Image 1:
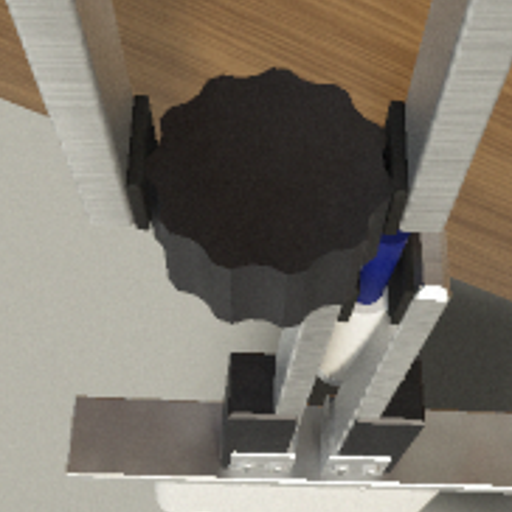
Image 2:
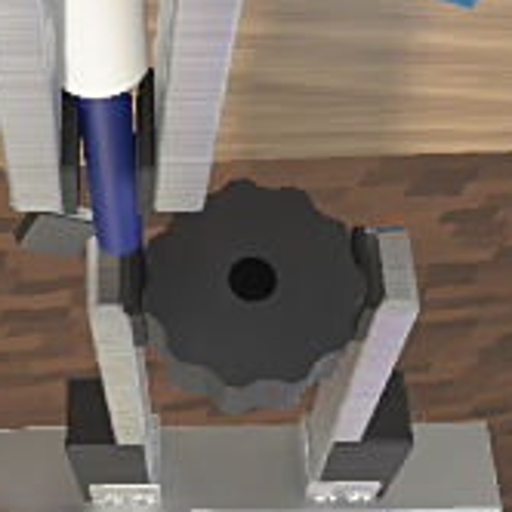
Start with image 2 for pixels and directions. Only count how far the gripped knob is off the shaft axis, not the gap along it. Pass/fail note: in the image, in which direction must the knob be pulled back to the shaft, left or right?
Left
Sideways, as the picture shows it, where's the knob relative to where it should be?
Too far right
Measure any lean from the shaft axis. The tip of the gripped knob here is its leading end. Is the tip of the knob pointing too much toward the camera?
Yes
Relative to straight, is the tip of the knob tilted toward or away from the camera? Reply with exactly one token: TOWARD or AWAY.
TOWARD
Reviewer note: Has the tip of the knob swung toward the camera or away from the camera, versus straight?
The tip has swung 11° toward the camera.
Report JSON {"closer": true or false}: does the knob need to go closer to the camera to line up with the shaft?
{"closer": false}
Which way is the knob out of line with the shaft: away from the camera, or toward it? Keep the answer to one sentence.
It is out of line toward the camera.
